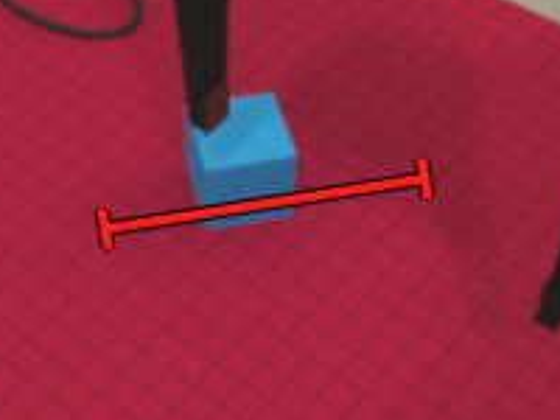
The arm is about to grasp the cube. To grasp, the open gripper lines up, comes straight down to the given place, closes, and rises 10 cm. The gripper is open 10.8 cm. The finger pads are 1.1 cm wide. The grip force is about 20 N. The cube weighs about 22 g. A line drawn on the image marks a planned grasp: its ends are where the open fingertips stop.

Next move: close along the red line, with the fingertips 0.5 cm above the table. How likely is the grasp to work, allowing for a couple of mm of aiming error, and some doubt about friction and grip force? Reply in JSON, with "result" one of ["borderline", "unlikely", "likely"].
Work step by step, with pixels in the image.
Open fingertips: [105, 229] and [424, 178]
Way in: clear.
The fingers overlap it by 2.5 cm from their tips.
Width at the pads: 2.9 cm
Once gripped, the pads press on it head-on.
Weight: about 22 g
Center of mass: [239, 161], 1.3 cm horizontally from the middle of where it's gripped
The pads can hold that.
Answer: {"result": "likely"}
